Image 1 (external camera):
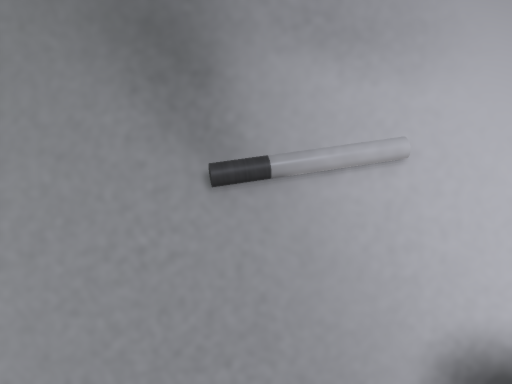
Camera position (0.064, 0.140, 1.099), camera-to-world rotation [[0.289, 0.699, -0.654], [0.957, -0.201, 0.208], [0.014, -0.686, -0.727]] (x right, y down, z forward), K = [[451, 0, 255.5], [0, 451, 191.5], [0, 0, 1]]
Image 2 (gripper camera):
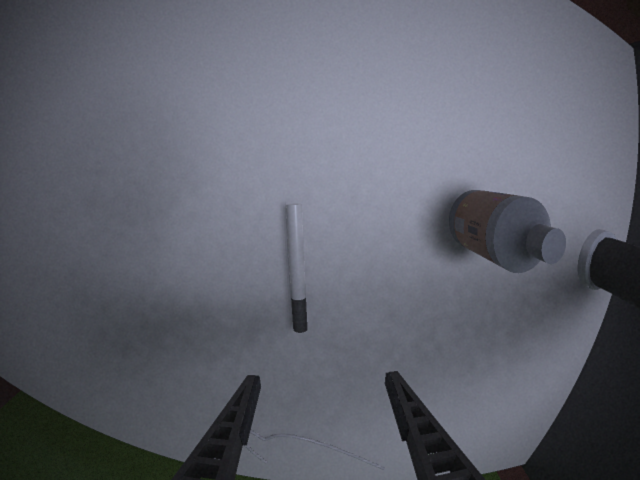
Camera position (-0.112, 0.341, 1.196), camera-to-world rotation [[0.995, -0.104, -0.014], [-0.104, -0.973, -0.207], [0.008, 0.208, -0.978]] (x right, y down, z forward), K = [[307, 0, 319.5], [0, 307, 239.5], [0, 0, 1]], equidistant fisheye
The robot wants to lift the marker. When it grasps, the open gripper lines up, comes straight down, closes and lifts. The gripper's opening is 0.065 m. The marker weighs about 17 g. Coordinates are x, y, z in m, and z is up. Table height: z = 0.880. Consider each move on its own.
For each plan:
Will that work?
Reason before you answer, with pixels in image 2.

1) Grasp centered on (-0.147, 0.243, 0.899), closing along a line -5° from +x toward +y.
Open fingertips: (262, 277) and (325, 276)
Their height above the table: 0.019 m
Way in: clear.
Between the pads: nothing. They close 0.003 m short of it.
Answer: No.

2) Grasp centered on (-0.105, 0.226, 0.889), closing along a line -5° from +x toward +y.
Open fingertips: (305, 285) and (365, 284)
Their height above the table: 0.009 m
Way in: a finger hits the marker at (298, 291).
Answer: No.

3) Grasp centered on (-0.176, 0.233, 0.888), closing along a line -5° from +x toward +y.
Open fingertips: (239, 284) and (298, 284)
Their height above the table: 0.008 m
Way in: a finger hits the marker at (298, 289).
Answer: No.
